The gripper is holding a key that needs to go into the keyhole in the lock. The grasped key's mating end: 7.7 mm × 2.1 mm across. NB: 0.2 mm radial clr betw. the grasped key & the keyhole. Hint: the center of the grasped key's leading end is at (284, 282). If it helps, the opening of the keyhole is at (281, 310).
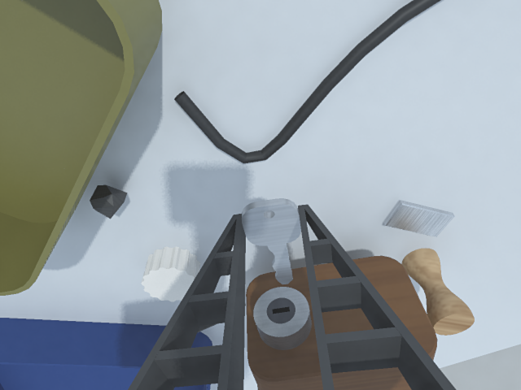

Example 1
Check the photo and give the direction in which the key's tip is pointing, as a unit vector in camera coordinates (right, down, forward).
[0.17, 0.74, 0.65]
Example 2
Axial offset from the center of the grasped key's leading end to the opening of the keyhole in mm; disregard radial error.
18 mm
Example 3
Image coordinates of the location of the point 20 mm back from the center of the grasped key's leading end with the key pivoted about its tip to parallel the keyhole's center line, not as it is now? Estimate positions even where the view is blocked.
(278, 252)
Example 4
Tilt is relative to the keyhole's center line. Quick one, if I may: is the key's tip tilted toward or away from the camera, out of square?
Away
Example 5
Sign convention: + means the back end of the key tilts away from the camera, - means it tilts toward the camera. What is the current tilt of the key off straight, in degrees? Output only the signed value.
-2
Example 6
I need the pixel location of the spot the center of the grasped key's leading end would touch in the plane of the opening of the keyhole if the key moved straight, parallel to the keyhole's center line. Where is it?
(290, 305)
